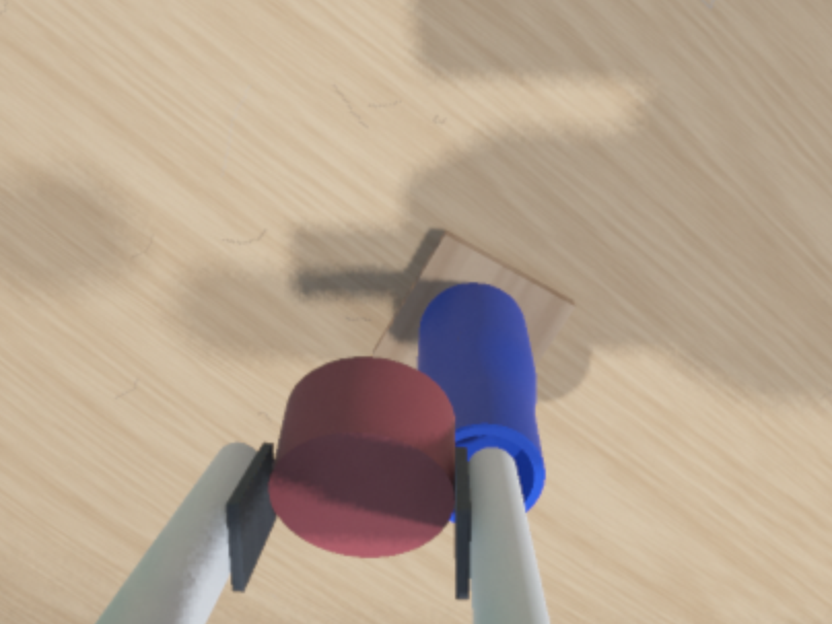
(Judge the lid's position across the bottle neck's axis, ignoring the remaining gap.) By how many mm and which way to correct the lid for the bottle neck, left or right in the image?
18 mm right

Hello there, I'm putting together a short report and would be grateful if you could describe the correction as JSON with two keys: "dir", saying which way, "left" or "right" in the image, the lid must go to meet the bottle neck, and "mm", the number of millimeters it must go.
{"dir": "right", "mm": 18}

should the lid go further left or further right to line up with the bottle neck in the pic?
further right

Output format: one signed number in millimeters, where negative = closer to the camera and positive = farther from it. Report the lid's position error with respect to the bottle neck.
-18

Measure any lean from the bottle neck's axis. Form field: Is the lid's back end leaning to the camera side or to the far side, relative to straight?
The back end leans 13.4° to the far side.

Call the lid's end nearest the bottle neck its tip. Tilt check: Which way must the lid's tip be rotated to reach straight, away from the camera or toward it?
The tip must be rotated 13.4° away from the camera.

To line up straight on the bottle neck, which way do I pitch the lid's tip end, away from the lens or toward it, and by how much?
Away from the lens, 13.4°
